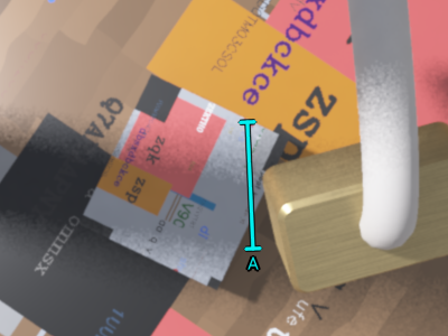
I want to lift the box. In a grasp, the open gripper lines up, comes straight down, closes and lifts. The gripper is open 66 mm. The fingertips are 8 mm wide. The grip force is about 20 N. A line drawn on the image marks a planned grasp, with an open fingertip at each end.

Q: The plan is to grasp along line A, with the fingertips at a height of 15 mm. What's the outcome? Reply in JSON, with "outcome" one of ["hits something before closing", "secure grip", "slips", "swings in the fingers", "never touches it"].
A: {"outcome": "hits something before closing"}
